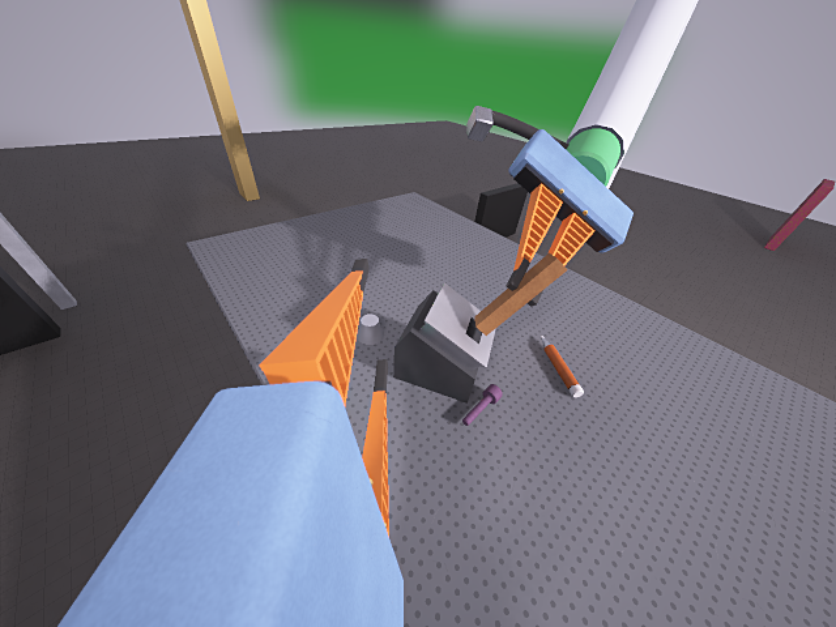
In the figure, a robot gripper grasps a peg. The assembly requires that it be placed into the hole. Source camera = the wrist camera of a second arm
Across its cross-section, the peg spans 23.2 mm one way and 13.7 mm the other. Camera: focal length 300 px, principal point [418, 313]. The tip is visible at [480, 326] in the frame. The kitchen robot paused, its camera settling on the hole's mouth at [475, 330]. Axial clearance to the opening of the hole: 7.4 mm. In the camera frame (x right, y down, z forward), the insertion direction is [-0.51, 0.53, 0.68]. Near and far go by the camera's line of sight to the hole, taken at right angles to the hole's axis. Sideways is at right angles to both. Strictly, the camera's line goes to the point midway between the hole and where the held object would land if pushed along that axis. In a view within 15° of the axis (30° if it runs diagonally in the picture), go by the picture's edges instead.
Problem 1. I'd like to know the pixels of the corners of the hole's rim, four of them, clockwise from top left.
[471, 316], [484, 326], [479, 344], [465, 333]
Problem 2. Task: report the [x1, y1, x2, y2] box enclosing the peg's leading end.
[474, 316, 486, 336]
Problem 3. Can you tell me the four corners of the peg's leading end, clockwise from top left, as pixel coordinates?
[474, 316], [483, 325], [486, 336], [475, 326]
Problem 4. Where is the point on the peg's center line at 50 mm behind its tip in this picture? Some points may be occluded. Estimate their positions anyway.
[521, 291]
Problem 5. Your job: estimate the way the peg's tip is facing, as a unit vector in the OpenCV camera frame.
[-0.68, 0.64, 0.35]
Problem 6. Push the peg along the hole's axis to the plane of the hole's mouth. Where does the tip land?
[475, 329]
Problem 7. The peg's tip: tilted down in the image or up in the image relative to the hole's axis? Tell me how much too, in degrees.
Down, 2.3°
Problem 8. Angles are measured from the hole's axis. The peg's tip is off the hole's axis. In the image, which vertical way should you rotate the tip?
Up
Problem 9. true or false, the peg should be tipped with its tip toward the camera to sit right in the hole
false
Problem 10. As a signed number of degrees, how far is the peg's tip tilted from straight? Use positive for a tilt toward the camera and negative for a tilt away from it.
+21.9°
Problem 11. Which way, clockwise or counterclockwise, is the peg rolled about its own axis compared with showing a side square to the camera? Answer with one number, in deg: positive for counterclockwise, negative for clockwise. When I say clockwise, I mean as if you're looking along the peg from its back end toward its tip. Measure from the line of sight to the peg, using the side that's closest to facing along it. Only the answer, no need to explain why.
21.4
